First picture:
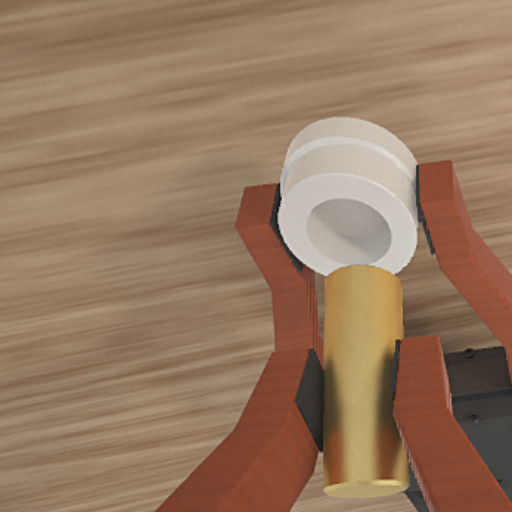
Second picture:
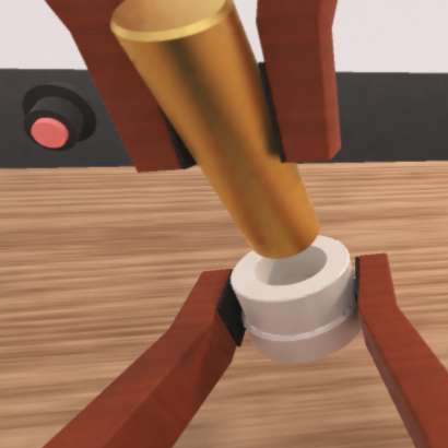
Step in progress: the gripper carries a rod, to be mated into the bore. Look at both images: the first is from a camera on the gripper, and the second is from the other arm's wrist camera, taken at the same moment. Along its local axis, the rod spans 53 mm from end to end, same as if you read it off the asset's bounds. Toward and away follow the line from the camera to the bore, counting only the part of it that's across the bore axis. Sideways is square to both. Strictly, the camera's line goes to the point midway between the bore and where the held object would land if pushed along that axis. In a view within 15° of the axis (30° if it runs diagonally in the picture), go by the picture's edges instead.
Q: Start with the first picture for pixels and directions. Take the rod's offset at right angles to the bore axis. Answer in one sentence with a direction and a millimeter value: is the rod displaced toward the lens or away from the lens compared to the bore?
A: It is displaced 3.7 mm away from the lens.
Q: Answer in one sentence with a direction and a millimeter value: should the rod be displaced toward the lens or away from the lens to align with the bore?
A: It should be displaced 3.7 mm toward the lens.
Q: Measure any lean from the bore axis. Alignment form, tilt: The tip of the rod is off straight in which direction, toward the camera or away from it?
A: The tip is off straight by 17° toward the camera.
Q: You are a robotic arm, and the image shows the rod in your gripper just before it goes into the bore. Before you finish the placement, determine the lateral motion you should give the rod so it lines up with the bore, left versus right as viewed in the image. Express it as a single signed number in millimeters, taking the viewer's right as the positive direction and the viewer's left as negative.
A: -4.7 mm
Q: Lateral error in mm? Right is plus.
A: 4.7 mm
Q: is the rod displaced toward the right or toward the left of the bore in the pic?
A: toward the right
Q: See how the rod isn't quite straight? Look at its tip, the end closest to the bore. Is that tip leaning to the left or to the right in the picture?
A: Left
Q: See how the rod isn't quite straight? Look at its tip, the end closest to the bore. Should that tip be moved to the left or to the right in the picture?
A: Right
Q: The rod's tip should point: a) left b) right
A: b
